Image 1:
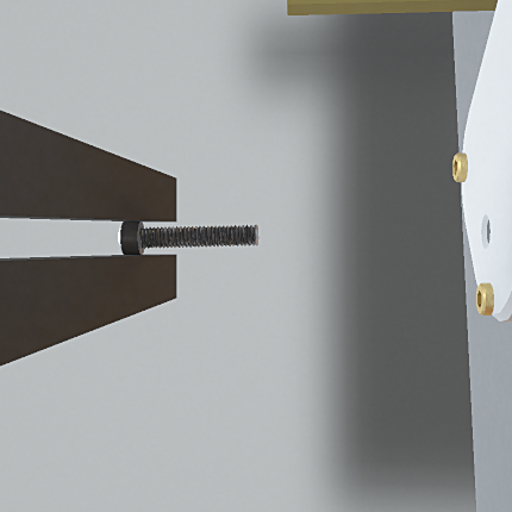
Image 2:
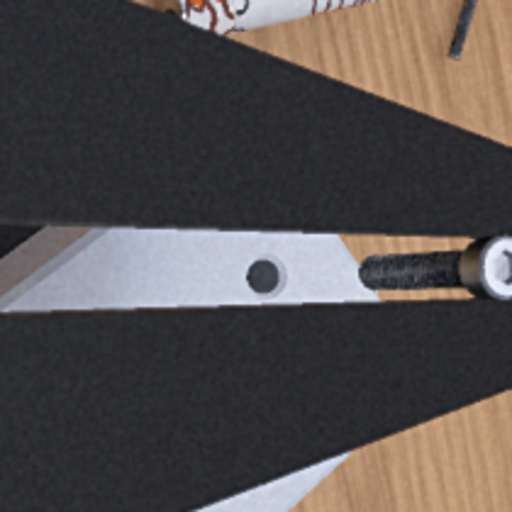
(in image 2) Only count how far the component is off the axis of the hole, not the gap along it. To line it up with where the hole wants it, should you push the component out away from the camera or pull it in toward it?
Push out

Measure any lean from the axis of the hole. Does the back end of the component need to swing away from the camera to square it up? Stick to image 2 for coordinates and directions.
No

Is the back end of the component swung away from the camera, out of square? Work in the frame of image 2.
Yes
